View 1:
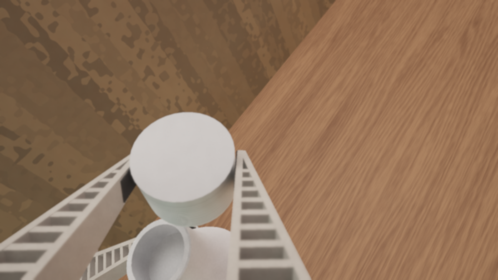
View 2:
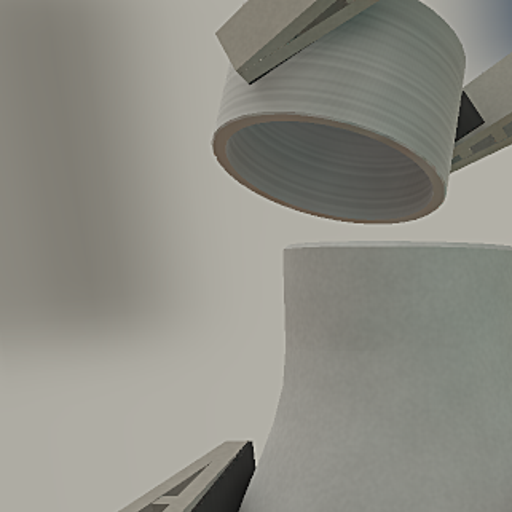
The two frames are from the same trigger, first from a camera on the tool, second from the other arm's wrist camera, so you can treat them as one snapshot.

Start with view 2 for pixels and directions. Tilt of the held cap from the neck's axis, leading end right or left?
left
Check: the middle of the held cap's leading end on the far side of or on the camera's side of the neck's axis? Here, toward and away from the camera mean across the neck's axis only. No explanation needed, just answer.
far side
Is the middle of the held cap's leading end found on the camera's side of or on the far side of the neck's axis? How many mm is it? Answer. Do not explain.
far side, 31 mm
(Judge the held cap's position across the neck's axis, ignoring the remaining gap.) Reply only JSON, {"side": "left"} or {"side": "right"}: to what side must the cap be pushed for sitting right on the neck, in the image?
{"side": "right"}
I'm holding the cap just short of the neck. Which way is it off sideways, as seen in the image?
Left.
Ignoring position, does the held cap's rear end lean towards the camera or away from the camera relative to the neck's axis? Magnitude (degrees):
away, 19°
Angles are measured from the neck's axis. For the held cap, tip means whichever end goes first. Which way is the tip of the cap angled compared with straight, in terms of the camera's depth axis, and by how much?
Toward the camera, 19°
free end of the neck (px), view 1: (157, 254)
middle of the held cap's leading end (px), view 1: (192, 183)
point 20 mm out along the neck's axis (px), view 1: (128, 241)
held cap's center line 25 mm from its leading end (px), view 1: (183, 154)
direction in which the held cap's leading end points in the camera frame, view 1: [-0.02, 0.56, 0.83]
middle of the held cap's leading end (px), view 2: (332, 175)
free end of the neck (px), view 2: (405, 247)
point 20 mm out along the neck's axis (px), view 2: (402, 102)
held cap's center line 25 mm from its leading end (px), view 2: (355, 46)
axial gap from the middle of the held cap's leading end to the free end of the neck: 13 mm
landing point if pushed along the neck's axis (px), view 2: (334, 255)
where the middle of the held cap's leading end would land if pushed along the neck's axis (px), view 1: (206, 195)
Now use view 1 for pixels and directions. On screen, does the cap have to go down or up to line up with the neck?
Down
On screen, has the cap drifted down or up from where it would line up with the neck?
Up
